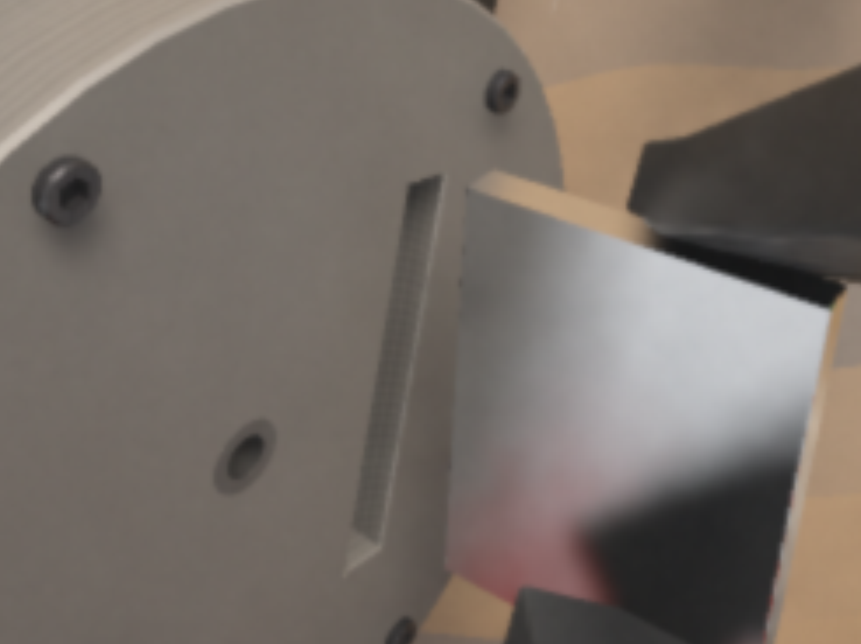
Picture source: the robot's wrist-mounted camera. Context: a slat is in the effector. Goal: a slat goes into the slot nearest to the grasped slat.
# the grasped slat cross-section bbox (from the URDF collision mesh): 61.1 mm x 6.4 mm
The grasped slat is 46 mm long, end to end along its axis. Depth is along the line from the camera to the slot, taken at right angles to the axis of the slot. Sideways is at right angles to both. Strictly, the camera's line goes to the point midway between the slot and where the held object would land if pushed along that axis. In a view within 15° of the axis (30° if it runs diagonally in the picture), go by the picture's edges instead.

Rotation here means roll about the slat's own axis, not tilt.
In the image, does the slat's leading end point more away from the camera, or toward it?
away

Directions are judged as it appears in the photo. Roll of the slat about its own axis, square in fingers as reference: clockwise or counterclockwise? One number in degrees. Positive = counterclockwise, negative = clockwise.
23.5

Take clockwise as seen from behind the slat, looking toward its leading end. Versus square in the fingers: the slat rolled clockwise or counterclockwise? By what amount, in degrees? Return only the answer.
counterclockwise, 23.5 deg

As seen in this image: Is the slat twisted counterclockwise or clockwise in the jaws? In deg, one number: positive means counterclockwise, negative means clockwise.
23.5

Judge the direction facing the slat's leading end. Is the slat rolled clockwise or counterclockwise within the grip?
clockwise
